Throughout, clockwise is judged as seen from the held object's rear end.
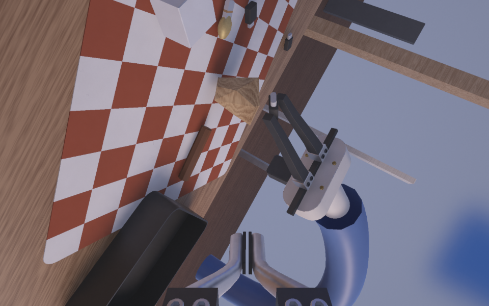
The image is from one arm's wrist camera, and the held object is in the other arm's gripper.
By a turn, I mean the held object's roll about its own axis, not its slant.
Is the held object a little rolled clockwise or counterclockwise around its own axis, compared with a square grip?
clockwise
